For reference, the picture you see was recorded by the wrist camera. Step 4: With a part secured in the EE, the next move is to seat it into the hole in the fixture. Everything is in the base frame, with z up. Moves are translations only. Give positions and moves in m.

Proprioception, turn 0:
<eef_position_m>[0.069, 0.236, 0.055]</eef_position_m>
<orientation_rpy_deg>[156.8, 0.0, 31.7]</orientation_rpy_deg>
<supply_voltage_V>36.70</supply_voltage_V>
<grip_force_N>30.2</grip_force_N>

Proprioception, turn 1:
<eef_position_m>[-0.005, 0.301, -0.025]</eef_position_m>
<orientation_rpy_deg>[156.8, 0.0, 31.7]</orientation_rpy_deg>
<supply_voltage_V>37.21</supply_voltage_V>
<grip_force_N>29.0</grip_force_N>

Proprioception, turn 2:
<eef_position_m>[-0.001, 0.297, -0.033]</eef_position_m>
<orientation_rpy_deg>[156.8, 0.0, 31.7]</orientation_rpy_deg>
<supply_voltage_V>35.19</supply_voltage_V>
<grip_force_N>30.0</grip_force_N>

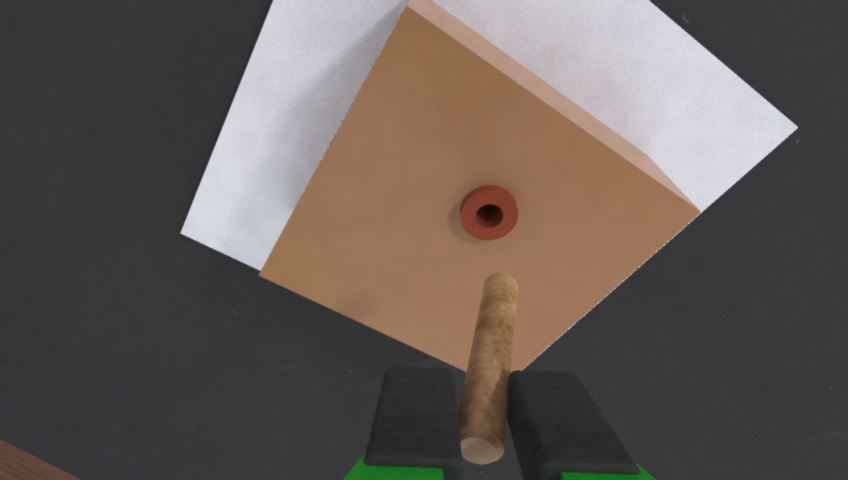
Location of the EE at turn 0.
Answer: [0.069, 0.236, 0.055]
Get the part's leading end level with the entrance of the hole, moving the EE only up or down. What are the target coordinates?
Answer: [-0.001, 0.297, -0.062]
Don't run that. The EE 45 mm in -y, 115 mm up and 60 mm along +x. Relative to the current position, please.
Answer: [0.060, -0.045, 0.115]
